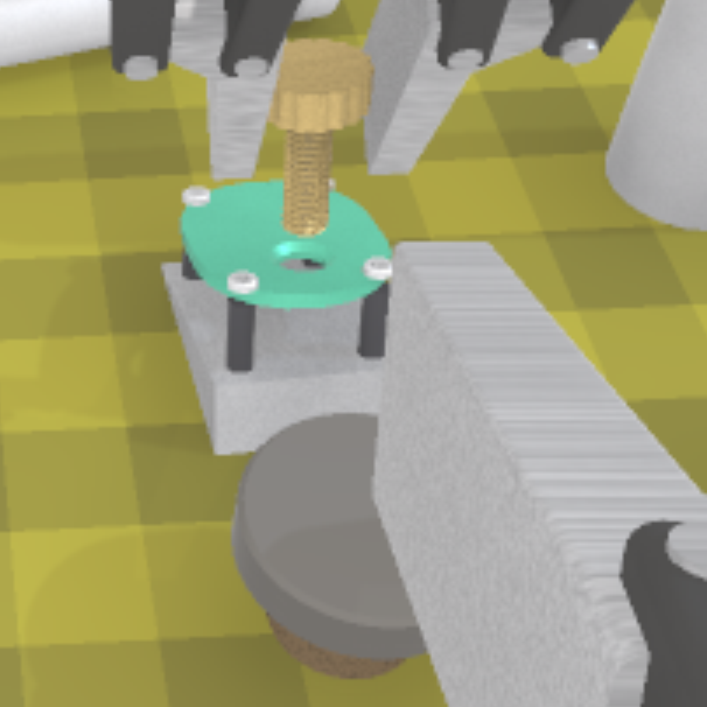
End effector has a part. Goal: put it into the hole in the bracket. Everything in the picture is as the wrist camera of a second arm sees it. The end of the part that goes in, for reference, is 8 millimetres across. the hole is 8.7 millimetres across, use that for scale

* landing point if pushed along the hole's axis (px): (301, 284)
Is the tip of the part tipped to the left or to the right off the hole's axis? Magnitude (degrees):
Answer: 0°
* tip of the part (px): (304, 224)
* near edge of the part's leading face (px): (304, 237)
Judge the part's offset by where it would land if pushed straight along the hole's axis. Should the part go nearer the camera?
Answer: No
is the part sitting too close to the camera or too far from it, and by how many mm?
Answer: too close to the camera, 10.8 mm
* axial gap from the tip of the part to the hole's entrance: 12.0 mm
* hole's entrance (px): (302, 255)
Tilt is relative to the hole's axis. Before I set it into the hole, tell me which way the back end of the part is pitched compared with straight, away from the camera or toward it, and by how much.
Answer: Toward the camera by 7°
